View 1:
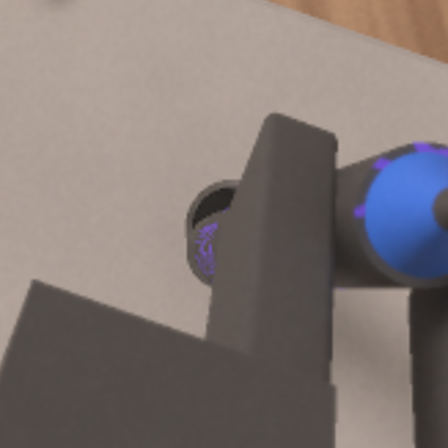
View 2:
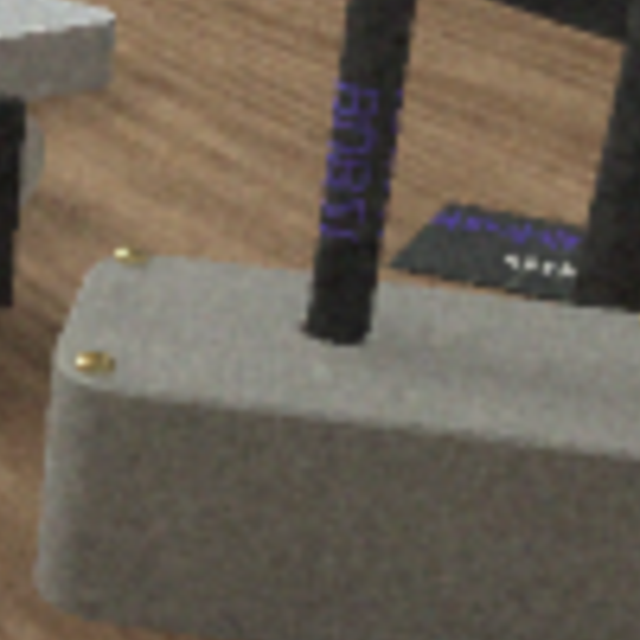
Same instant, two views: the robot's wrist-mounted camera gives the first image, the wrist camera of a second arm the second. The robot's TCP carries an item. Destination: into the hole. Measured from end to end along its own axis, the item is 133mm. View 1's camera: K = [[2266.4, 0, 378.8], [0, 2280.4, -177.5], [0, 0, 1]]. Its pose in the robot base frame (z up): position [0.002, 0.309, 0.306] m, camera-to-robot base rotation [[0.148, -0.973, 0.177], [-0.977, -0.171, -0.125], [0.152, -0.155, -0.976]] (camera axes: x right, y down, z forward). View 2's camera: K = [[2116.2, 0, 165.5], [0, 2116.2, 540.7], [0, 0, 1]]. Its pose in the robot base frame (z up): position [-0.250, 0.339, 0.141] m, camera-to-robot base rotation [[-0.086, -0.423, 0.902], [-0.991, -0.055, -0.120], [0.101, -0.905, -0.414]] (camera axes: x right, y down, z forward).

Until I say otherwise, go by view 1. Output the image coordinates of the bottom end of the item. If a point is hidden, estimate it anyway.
(223, 251)

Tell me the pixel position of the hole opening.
(232, 227)

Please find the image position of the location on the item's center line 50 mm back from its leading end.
(277, 241)

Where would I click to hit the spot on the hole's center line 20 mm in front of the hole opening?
(249, 230)

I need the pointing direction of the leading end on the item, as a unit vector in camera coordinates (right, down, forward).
[-0.16, 0.20, 0.97]

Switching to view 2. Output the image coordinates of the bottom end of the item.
(337, 336)

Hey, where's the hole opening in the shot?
(338, 331)

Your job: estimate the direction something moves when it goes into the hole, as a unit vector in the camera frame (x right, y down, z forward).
[-0.10, 0.90, 0.41]

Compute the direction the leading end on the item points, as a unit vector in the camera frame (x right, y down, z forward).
[-0.10, 0.92, 0.37]

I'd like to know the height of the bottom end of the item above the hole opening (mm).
0 mm

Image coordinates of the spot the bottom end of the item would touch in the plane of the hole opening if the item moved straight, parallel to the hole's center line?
(336, 338)

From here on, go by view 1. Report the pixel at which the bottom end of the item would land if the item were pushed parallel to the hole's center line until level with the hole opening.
(222, 251)

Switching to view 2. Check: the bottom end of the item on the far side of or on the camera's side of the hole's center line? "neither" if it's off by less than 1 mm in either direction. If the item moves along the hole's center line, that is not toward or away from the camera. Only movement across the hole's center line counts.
Camera's side

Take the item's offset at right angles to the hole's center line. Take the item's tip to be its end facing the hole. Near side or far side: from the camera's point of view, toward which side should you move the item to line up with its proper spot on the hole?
Far side

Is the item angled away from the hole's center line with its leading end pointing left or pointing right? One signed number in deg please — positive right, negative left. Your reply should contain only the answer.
0

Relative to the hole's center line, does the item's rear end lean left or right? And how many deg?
0°

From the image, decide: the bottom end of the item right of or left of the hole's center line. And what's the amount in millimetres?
0 mm

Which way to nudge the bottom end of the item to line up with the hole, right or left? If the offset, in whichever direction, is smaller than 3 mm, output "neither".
neither

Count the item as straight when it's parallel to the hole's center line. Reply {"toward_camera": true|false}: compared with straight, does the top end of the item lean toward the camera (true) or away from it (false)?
{"toward_camera": false}

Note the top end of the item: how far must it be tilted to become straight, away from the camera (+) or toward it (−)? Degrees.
-3°

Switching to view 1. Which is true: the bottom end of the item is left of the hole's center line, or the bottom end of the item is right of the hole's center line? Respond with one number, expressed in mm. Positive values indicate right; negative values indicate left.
-1

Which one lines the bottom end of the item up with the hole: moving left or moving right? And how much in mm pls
Right, 1 mm
